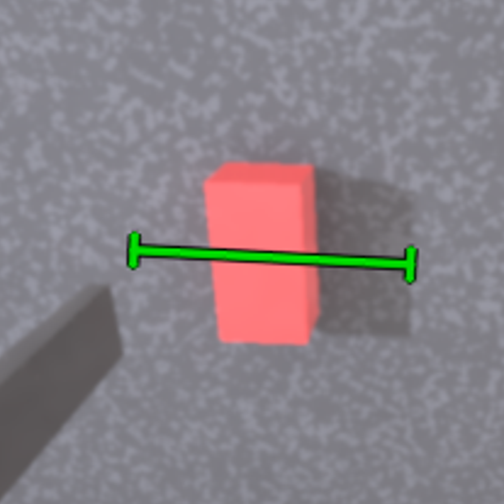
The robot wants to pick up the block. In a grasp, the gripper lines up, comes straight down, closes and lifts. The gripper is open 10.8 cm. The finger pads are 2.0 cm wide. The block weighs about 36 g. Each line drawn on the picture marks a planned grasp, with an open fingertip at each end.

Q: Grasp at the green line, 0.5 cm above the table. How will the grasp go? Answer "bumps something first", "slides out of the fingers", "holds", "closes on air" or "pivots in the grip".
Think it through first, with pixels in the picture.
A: Open fingertips: [133, 250] and [410, 264]
Way in: clear.
The fingers overlap it by 1.4 cm from their tips.
Width at the pads: 3.2 cm
Once gripped, the pads press on it head-on.
Weight: about 36 g
Center of mass: [266, 253], 0.5 cm horizontally from the middle of where it's gripped
The pads can hold that.
Answer: holds
